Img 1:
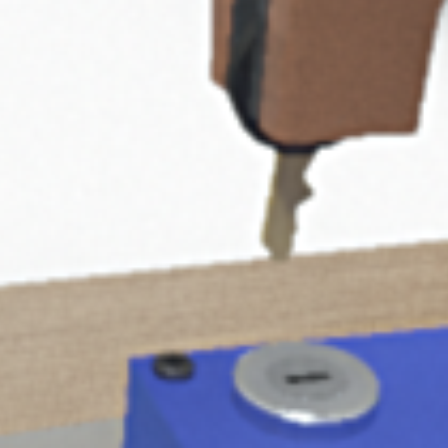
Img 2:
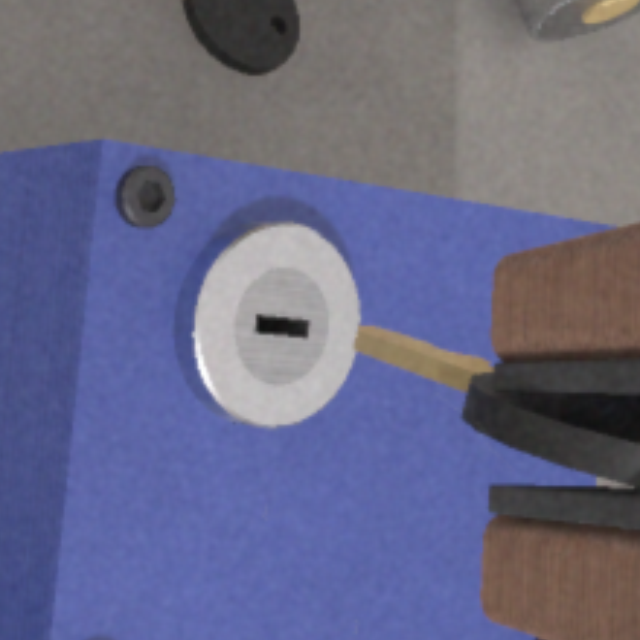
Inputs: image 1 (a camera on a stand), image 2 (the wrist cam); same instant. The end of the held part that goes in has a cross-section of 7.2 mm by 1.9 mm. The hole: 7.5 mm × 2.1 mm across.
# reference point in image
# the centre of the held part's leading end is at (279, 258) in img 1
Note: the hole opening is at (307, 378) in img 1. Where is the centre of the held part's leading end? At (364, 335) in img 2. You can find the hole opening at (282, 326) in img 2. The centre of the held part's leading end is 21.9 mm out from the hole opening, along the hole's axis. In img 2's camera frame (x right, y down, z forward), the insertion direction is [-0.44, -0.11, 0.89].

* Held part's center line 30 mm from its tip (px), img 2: (619, 426)
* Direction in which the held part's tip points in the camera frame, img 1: [-0.21, 0.69, 0.69]
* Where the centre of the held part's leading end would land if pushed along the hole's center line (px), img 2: (227, 322)
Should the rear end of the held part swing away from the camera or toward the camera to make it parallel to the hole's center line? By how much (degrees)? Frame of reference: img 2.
Away, 1°
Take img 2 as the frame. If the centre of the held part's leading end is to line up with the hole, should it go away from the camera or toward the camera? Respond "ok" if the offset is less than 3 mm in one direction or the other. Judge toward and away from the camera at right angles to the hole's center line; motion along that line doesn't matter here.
Away
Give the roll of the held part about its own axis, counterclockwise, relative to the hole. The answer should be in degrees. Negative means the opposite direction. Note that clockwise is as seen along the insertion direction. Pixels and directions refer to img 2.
1
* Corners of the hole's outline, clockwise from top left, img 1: (282, 377), (326, 372), (332, 379), (287, 384)
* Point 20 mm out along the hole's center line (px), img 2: (409, 338)
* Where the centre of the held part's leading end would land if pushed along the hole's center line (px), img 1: (263, 383)
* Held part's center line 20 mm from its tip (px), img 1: (300, 146)
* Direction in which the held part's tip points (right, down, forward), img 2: [-0.40, -0.28, 0.87]
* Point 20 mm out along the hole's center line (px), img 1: (323, 265)
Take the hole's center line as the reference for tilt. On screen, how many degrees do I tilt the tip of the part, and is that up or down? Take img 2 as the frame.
10°, down
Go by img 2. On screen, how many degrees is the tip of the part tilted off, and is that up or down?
10°, up
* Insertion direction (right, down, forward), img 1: [-0.15, 0.80, 0.58]
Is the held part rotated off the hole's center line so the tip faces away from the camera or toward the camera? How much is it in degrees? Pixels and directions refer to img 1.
Away, 9°
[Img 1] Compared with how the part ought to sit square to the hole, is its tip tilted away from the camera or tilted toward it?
Away from the camera
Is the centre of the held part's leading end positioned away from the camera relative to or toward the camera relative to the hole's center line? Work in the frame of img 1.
Toward
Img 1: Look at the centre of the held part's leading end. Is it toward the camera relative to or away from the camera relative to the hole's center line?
Toward
